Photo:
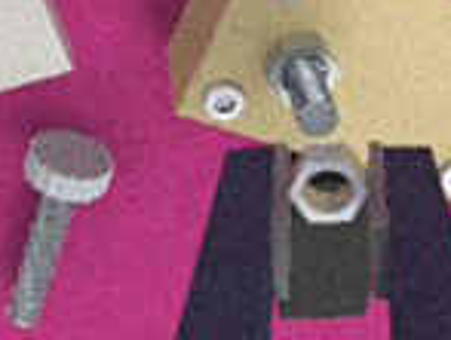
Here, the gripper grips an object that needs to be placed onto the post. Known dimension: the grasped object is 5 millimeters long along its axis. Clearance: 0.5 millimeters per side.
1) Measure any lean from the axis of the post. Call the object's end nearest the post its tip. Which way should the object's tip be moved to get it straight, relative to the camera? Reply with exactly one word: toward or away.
toward

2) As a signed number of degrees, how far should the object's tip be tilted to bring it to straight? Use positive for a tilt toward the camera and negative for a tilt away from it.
+7°

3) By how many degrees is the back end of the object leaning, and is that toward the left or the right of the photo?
9°, toward the left.

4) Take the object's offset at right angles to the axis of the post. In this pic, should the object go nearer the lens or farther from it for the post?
Nearer
